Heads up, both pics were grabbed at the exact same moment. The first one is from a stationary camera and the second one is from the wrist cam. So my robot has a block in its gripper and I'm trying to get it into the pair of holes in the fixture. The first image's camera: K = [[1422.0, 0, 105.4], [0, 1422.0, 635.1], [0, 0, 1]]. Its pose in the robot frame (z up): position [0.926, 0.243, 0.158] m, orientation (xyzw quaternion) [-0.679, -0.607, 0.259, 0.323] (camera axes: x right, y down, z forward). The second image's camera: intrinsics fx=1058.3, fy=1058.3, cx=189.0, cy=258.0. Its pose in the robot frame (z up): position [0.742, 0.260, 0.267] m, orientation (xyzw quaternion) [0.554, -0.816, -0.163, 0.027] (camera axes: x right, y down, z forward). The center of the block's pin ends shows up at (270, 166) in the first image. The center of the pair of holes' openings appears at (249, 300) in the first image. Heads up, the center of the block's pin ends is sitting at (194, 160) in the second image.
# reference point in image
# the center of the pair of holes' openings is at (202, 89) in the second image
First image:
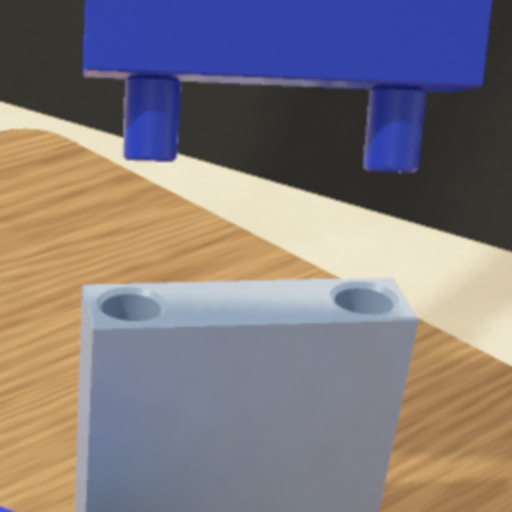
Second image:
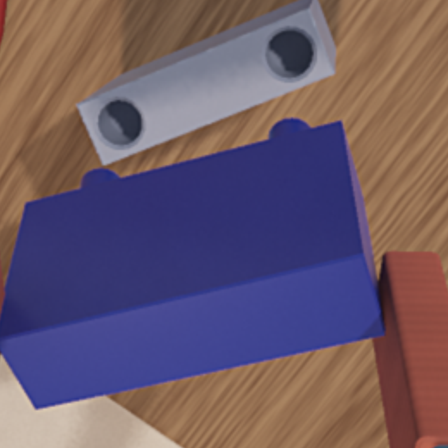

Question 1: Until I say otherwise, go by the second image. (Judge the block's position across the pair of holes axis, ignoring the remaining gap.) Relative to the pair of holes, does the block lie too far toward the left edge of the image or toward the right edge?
It lies too far toward the right edge.
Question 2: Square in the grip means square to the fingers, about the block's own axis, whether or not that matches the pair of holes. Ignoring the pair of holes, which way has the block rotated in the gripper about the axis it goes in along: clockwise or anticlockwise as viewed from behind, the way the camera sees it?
anticlockwise
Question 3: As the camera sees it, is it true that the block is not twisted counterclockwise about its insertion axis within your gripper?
No
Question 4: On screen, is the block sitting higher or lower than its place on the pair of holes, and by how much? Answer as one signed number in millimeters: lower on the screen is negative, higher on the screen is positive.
-11.0 mm
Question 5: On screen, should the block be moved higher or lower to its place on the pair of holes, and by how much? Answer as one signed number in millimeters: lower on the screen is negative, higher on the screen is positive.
+11.0 mm
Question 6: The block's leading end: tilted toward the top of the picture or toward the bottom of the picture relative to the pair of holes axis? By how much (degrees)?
22 deg up
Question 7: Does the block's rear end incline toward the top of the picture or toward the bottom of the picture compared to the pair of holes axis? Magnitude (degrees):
22 deg down
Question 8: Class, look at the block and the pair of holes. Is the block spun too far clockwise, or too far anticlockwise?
clockwise
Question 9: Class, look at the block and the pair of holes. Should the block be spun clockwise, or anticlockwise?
anticlockwise
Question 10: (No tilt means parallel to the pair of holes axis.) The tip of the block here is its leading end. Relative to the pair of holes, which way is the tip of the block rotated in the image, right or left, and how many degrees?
Left, 6 degrees
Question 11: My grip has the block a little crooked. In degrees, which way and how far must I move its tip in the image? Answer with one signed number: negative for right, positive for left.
-6°
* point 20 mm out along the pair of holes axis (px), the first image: (263, 181)
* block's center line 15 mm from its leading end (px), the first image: (277, 65)
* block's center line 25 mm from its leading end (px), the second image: (191, 240)
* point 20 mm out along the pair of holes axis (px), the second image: (189, 105)
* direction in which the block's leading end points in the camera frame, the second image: [0.02, -0.63, 0.77]
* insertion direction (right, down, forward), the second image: [0.14, -0.30, 0.95]
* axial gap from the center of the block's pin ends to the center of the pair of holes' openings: 17.9 mm
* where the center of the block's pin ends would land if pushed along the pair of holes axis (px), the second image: (205, 142)
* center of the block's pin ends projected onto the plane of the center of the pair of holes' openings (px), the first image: (257, 270)
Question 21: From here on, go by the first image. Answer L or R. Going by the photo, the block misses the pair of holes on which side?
R
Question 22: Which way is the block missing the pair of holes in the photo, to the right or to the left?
It's missing it to the right.
